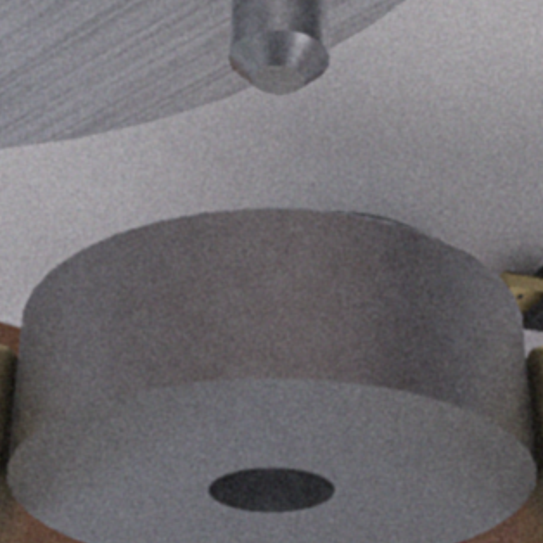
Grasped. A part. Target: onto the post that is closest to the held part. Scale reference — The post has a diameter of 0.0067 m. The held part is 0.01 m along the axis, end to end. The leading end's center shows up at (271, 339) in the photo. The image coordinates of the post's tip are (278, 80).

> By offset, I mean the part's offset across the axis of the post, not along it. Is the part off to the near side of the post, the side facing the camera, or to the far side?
near
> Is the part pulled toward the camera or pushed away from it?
pulled
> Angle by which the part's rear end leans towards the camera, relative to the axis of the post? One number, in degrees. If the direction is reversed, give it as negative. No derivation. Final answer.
5
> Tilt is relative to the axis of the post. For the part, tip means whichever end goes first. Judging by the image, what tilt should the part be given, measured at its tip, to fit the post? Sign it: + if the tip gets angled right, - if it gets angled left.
2°
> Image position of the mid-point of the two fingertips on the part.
(271, 375)
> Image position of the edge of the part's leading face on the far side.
(268, 435)
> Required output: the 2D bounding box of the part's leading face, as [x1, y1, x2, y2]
[21, 205, 521, 435]
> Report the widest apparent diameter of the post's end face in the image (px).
53 px
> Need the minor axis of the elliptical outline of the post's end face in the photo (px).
29 px
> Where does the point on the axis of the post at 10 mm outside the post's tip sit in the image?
(273, 215)
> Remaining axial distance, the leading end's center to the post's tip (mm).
19.0 mm
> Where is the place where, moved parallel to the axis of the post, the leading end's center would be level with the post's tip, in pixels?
(281, 68)
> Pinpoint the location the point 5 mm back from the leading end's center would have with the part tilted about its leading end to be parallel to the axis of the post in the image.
(268, 418)
